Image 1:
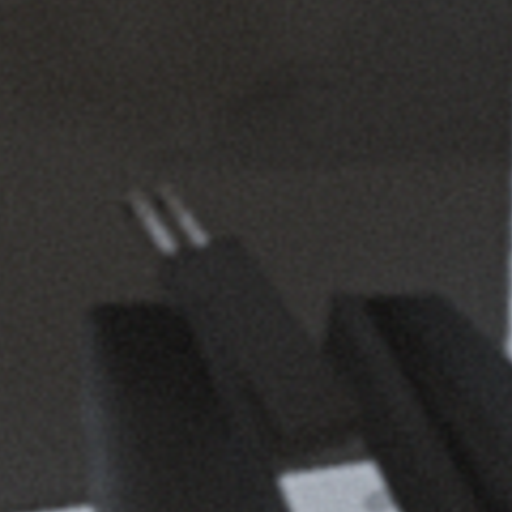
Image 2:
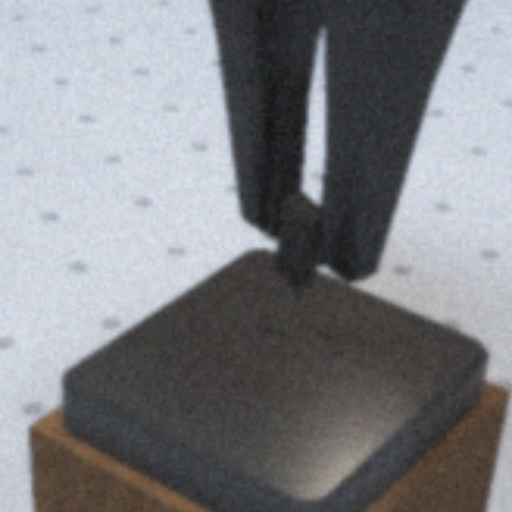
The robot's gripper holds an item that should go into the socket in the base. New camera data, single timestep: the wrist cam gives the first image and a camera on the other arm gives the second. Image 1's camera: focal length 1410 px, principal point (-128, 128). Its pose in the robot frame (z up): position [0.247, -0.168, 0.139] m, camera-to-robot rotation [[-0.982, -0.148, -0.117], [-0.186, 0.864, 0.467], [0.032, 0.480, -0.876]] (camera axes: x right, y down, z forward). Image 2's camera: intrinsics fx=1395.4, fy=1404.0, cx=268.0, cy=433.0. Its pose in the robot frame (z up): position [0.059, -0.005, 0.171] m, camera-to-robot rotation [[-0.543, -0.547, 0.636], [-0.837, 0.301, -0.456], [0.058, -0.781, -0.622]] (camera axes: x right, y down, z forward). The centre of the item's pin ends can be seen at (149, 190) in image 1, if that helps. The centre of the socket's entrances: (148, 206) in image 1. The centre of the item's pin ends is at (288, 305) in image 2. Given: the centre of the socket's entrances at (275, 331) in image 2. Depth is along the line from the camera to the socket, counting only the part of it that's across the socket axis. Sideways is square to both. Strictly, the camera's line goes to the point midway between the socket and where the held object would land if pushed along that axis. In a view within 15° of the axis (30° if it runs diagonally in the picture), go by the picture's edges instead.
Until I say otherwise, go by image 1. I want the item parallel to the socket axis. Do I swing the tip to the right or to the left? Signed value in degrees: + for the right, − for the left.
10

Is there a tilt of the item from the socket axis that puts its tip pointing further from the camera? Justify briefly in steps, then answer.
If it were straight, the item would be seen about 34° from end-on
It's seen about 52° from end-on
Its tail end leans 52 - 34 = 18° further from the camera, so its tip points nearer to the camera
Final answer: no

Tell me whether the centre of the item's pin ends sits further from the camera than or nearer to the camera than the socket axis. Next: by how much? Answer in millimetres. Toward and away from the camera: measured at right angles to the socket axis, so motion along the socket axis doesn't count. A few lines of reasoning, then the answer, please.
Image 1: tip at (149, 190), socket at (148, 206)
Image 2: tip at (288, 305), socket at (275, 331)
Let g be the gap along the axis, d the offset away from image 1's camera, and s the offset to the right in image 1
s ≈ 0.5 mm
In image 1 it looks -1.1 mm out along the axis: 0.56 g + 0.83 d = -1.1
In image 2 it looks 4.4 mm out along the axis: 0.83 g - 0.53 d - 0.2 s = 4.4
Solving: g = 3.2 mm, d = -3.5 mm
Final answer: 3.5 mm nearer
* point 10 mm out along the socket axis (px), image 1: (175, 278)
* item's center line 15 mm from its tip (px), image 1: (246, 333)
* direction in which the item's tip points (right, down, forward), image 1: [-0.31, -0.63, 0.72]
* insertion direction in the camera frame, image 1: [-0.03, -0.48, 0.88]
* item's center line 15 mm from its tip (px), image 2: (298, 246)
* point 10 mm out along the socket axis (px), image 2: (279, 278)
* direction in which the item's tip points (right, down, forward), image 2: [-0.10, 0.52, 0.85]
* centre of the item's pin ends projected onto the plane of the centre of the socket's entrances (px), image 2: (286, 321)
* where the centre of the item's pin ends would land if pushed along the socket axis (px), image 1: (141, 169)

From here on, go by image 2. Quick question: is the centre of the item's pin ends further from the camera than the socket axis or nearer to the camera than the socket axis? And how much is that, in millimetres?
3.1 mm further

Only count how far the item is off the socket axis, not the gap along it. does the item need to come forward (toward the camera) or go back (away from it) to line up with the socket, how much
forward, 3.1 mm
